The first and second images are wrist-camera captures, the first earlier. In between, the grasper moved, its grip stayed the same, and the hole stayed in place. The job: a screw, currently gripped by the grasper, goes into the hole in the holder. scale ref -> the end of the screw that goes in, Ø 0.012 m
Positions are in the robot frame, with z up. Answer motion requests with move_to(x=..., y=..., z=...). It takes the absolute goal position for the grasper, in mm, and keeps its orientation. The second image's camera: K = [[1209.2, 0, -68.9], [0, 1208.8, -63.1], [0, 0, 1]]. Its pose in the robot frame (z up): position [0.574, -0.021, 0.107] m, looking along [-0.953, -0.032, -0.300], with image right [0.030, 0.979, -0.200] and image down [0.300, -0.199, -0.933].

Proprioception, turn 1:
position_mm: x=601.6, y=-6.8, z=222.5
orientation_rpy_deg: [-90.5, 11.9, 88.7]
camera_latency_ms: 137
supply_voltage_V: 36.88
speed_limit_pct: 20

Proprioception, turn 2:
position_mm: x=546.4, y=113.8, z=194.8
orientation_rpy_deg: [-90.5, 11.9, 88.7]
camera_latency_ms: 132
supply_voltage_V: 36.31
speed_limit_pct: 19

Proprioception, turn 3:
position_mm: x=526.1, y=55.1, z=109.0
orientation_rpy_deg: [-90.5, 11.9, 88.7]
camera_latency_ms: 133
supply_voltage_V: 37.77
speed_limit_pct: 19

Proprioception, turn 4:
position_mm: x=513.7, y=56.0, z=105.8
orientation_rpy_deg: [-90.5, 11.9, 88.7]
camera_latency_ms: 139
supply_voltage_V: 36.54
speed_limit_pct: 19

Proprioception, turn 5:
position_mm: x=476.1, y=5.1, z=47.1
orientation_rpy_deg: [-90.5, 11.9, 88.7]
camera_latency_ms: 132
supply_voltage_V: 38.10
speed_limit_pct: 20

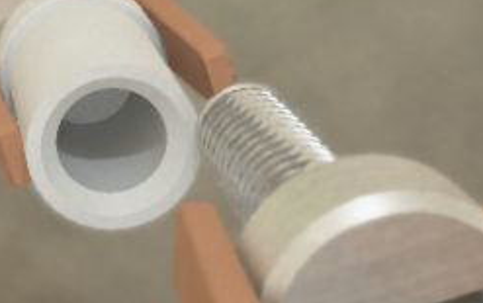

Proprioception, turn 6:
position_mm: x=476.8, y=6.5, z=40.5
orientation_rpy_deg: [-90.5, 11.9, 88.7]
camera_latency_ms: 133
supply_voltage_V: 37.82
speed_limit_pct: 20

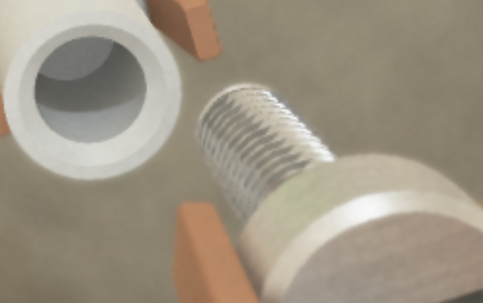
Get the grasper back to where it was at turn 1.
move_to(x=601.6, y=-6.8, z=222.5)
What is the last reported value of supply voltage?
37.82 V
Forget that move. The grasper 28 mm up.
move_to(x=476.8, y=6.5, z=68.5)
